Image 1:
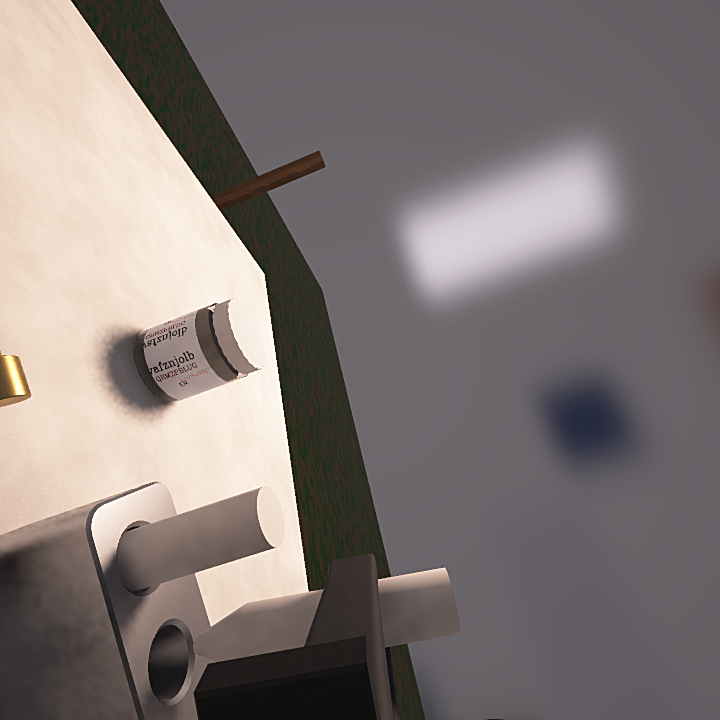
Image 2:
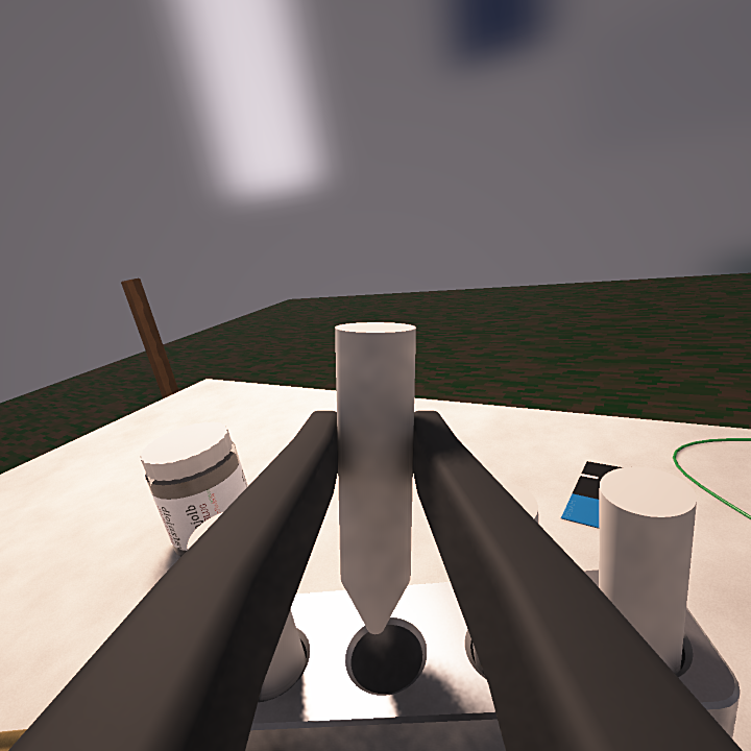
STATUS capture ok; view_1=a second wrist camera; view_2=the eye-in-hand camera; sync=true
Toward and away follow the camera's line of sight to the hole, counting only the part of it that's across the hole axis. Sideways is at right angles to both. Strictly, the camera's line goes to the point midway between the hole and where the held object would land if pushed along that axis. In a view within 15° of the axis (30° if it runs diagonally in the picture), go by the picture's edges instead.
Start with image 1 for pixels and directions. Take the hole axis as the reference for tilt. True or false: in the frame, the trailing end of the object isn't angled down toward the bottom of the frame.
False
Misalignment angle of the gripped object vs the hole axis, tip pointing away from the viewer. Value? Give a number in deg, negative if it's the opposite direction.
-10
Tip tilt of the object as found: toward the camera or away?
As found, the tip is tilted 10° toward the camera.
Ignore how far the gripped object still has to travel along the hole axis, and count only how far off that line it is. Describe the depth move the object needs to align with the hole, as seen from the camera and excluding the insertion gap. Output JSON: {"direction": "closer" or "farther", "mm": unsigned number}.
{"direction": "closer", "mm": 0.8}
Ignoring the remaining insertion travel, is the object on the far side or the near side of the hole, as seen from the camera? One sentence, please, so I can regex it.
It is on the far side.
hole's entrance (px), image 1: [173, 659]
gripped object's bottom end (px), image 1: [196, 645]
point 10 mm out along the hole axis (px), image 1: [197, 652]
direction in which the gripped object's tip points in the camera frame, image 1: [-0.98, 0.18, 0.00]
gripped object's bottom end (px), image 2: [375, 627]
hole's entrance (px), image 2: [385, 653]
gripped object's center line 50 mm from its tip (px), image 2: [375, 482]
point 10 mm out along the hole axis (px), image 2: [380, 630]
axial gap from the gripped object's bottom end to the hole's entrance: 9.0 mm
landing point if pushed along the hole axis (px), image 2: [380, 648]
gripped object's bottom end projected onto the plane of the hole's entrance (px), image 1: [174, 651]
